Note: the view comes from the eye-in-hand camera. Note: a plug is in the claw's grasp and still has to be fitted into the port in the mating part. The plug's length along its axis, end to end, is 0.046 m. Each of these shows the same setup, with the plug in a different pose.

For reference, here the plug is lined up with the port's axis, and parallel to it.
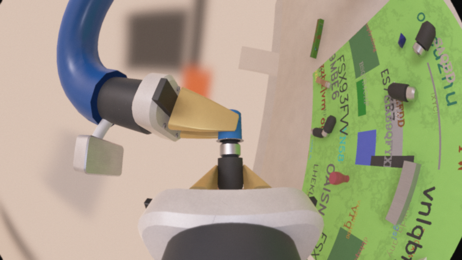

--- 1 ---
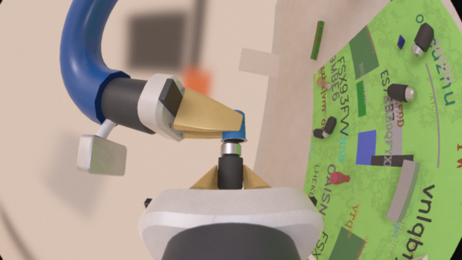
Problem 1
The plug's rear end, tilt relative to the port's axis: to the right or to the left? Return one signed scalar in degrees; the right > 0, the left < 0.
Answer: -2

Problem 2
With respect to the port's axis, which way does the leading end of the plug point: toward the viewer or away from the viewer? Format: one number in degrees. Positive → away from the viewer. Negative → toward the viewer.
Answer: 3

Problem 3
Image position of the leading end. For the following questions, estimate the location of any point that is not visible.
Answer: x=231, y=142

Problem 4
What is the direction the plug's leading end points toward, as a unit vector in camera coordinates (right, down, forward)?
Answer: [0.03, -0.94, 0.33]

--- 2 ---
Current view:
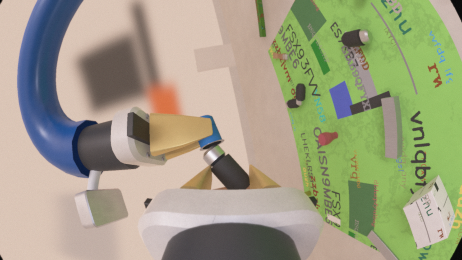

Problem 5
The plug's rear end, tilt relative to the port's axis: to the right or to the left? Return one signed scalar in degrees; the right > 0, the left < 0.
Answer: 19

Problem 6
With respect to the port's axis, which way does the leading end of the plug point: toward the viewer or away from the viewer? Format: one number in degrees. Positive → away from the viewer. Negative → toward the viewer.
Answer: 1

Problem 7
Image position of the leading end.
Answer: x=209, y=149

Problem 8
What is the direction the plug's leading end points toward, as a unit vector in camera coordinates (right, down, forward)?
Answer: [-0.67, -0.72, 0.21]

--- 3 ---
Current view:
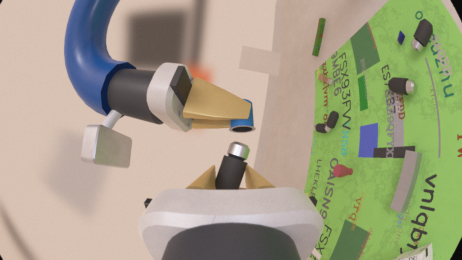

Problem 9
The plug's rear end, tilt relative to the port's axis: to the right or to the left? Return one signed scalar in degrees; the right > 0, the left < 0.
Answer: -20

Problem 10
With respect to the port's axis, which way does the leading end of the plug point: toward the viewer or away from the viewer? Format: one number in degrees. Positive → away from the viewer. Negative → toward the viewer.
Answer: -2

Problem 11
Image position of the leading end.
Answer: x=241, y=143

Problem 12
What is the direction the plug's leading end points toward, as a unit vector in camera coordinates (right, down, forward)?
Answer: [0.33, -0.93, 0.18]

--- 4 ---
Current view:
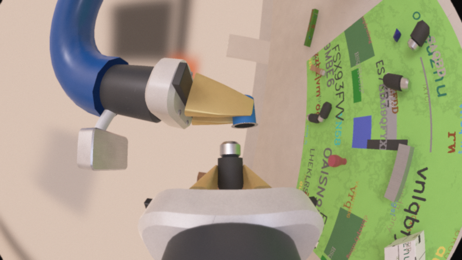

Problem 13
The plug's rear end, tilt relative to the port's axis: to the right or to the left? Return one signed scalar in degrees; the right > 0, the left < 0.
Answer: -2

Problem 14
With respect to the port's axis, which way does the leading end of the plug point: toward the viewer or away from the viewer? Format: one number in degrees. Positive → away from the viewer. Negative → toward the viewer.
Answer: 5

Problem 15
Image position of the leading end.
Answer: x=230, y=142

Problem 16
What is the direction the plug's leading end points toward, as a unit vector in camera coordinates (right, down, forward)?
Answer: [-0.01, -0.96, 0.27]

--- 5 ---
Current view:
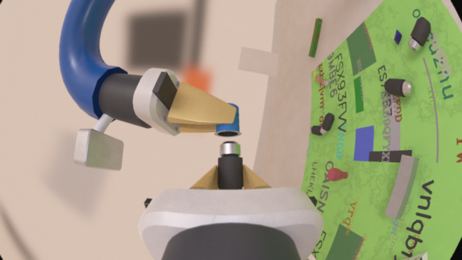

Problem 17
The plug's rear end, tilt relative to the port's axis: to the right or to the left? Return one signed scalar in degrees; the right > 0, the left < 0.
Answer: 0

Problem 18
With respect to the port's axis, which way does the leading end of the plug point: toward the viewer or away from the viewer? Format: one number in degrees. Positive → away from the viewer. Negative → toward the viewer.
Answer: 2

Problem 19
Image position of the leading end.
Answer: x=230, y=142

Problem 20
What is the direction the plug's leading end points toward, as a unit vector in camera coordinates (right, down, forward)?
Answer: [-0.01, -0.95, 0.31]

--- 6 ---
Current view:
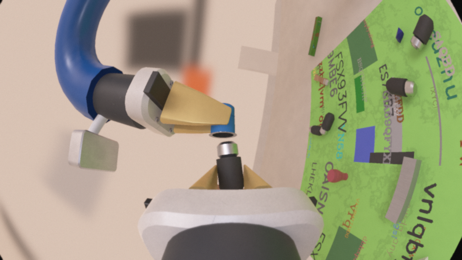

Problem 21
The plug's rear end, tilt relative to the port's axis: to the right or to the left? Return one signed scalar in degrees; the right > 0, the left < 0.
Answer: 6

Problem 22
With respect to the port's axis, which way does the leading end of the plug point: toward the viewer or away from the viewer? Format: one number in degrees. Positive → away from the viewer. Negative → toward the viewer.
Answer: 0

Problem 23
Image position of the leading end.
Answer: x=226, y=142

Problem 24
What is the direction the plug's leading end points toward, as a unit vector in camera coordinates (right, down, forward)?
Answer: [-0.11, -0.96, 0.27]

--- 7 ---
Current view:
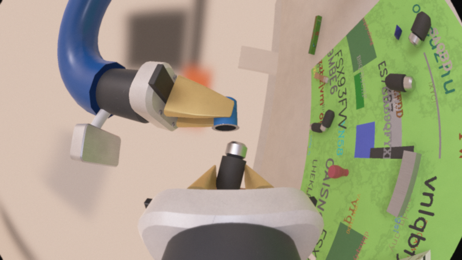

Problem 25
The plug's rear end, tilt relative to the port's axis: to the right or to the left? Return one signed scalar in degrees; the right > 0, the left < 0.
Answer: -14

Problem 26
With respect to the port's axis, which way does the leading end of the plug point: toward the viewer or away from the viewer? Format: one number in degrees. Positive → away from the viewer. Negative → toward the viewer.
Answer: 0

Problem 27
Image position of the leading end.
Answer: x=238, y=143

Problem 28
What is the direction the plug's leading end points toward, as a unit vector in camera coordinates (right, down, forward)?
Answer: [0.24, -0.94, 0.25]
